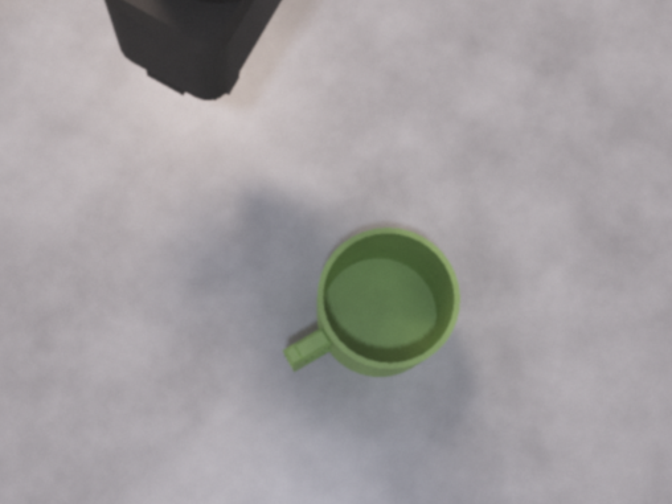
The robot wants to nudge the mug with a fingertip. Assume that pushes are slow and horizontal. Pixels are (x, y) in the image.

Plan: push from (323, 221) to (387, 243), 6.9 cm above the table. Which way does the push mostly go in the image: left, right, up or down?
right

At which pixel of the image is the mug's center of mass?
(375, 312)

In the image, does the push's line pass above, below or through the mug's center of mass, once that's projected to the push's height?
Above it

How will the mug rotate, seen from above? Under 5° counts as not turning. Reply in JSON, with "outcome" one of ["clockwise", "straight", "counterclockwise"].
{"outcome": "clockwise"}
